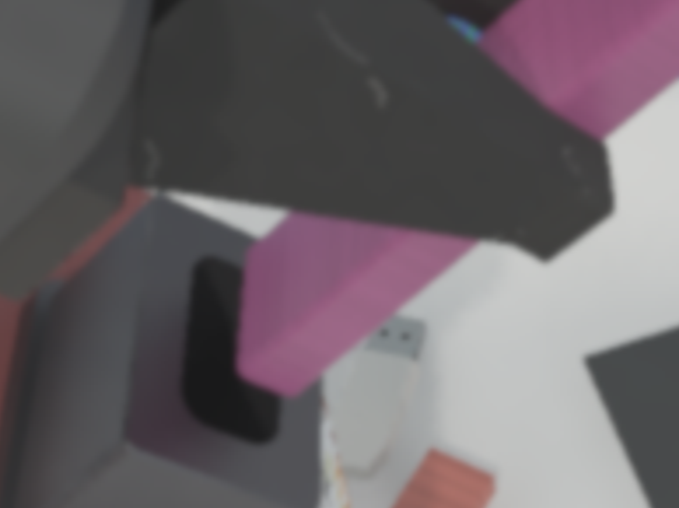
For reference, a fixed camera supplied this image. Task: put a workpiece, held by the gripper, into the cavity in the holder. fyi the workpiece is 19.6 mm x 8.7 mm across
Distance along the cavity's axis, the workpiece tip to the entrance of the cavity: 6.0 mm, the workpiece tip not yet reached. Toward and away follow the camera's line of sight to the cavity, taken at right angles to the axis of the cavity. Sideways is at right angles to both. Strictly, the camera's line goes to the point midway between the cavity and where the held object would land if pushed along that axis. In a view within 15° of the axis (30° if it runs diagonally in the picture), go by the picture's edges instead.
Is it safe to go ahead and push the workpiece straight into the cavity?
Yes. It's lined up and straight, so slide it straight in.
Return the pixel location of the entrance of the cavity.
[235, 347]
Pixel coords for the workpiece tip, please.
[271, 320]
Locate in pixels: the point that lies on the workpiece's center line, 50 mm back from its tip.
[542, 85]
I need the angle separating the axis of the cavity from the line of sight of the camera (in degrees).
46.8°
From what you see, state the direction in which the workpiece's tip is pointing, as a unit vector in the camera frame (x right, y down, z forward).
[-0.65, 0.59, 0.47]
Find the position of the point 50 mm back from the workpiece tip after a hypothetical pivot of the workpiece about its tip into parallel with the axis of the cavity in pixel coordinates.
[542, 85]
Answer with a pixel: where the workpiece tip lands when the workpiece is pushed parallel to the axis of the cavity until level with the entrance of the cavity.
[242, 345]
